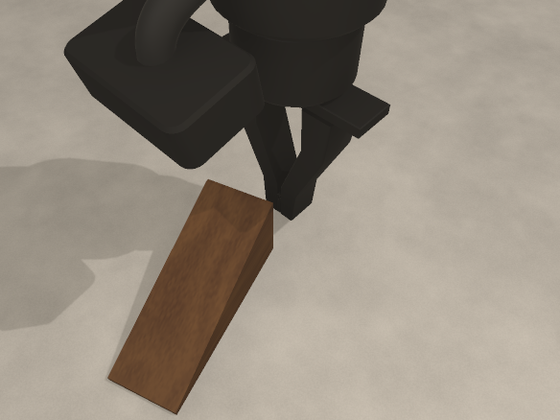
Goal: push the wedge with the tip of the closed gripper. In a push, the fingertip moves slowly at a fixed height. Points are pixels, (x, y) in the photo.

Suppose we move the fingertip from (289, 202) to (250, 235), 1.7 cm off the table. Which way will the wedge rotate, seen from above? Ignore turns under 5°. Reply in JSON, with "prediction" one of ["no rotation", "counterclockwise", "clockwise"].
{"prediction": "no rotation"}
